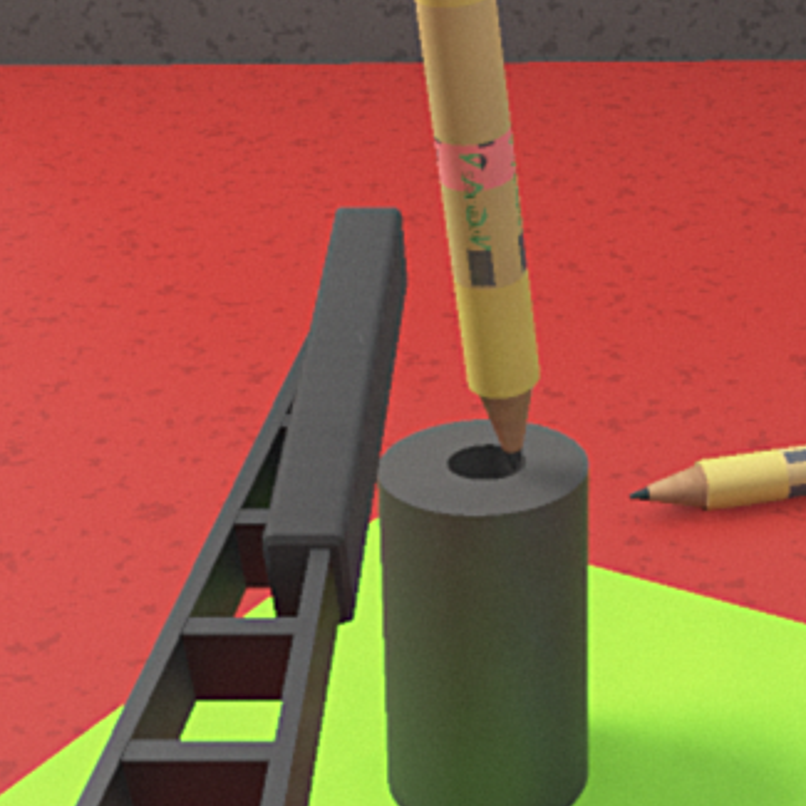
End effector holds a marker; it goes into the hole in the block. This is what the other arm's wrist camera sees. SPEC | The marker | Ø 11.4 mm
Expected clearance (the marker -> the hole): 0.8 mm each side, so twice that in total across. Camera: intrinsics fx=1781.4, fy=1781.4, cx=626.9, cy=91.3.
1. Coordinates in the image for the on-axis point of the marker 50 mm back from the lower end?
(480, 195)
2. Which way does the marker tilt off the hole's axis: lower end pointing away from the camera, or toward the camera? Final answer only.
away
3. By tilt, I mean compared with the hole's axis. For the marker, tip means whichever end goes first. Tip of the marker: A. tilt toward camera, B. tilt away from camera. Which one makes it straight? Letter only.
A
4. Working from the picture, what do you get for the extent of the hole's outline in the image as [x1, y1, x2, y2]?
[447, 444, 526, 480]
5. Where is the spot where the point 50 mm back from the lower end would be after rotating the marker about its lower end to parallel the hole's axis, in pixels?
(512, 174)
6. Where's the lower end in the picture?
(515, 468)
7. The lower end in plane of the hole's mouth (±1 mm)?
yes
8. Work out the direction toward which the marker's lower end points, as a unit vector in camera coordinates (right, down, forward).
[0.08, 0.91, 0.41]
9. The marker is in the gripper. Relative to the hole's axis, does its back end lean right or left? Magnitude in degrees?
left, 6°
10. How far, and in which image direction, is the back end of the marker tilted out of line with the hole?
6° to the left
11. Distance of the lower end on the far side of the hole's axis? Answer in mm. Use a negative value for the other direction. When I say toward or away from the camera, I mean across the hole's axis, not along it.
-3.0
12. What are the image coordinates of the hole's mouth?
(486, 462)
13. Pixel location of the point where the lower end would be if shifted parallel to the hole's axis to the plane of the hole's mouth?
(515, 469)
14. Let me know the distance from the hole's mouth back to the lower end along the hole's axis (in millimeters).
0.3 mm
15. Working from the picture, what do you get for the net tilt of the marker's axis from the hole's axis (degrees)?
11°
